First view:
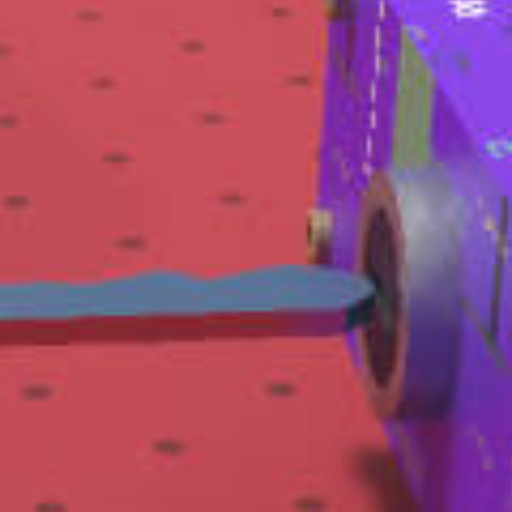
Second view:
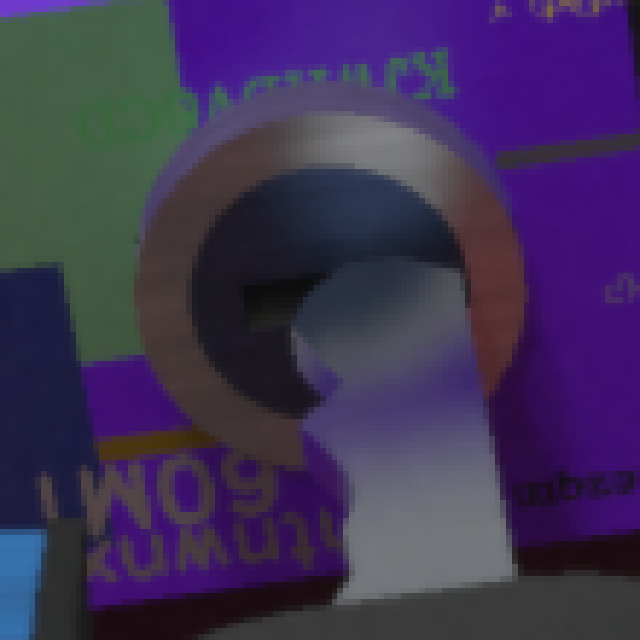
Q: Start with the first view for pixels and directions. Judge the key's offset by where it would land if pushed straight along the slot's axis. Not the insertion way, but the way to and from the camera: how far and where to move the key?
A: 2.8 mm farther from the camera
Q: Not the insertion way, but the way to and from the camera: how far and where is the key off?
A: 2.8 mm too close to the camera
